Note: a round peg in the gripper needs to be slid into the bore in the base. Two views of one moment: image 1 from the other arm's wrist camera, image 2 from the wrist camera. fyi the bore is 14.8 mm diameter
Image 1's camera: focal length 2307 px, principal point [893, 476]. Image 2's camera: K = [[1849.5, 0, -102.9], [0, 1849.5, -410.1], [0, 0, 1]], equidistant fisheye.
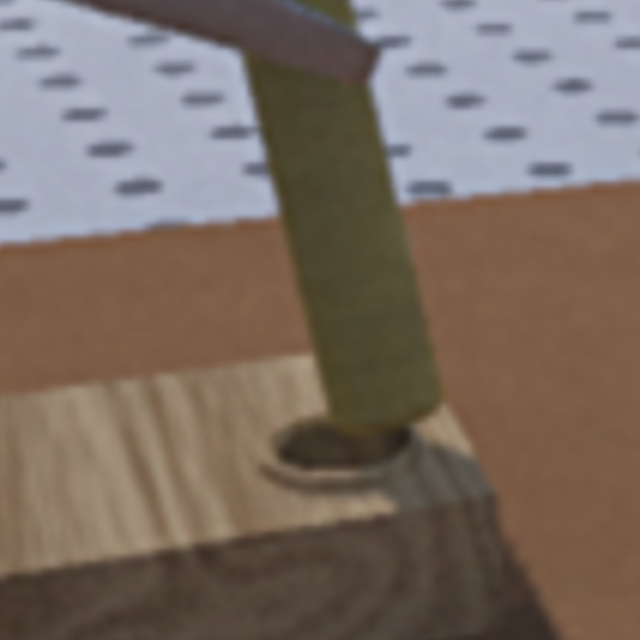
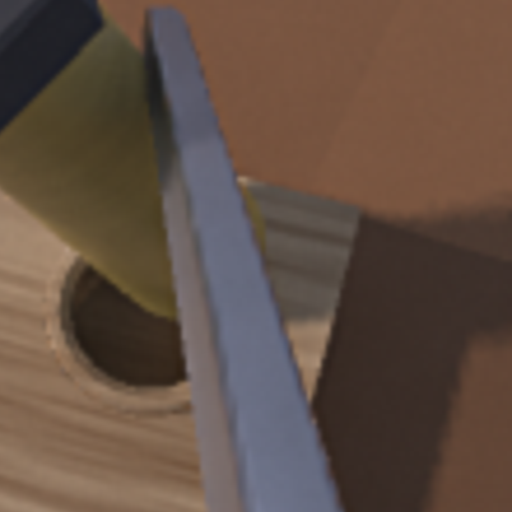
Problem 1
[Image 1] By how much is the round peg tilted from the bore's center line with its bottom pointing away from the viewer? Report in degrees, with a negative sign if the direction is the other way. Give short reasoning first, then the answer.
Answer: If it were straight, the round peg would be seen about 65° from end-on
It's seen about 81° from end-on
Its top leans 81 - 65 = 16° away from the viewer, so its bottom points toward the viewer
Final answer: -16
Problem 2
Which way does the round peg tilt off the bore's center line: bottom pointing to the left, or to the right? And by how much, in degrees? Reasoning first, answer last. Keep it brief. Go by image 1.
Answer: Bottom at [390, 422]
30 mm back along its center line: [331, 175]
If it were straight, that would be at [369, 185]
The difference has a component of 36.8 px to the left
At about 8.86 px/mm, that's 36.8 / 8.86 = 4.2 mm
Its top leans asin(4.2 / 30) = 8° that way, so its bottom points to the right
Final answer: Right, 8°
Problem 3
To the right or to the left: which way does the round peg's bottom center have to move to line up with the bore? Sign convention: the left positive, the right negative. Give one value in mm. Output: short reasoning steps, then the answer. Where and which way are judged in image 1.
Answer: Bottom at [390, 422], bore at [339, 440]
Gap along the axis ≈ 2.3 mm
Pushed straight in, it lands at [391, 439]
Its miss has a component of 51.7 px to the right
Scale that way ≈ 8.52 px/mm
Offset = 51.7 / 8.52 = 6.1 mm
Final answer: 6.1
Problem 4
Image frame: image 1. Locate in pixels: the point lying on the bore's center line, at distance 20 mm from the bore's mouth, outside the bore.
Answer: [324, 286]
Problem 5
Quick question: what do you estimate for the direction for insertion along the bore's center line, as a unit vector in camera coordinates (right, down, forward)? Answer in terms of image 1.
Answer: [-0.02, 0.89, 0.45]
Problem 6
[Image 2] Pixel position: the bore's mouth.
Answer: [153, 307]
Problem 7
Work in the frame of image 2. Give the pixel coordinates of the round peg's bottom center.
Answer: [192, 247]
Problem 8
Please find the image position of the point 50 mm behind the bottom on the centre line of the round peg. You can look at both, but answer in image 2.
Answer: [14, 64]
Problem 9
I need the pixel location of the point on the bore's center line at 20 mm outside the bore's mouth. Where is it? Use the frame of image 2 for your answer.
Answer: [166, 250]
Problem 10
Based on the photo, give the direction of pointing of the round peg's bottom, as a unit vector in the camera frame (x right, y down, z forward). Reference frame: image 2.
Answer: [0.37, 0.55, 0.75]
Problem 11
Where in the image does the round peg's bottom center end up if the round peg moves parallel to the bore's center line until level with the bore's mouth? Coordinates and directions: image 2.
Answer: [190, 253]
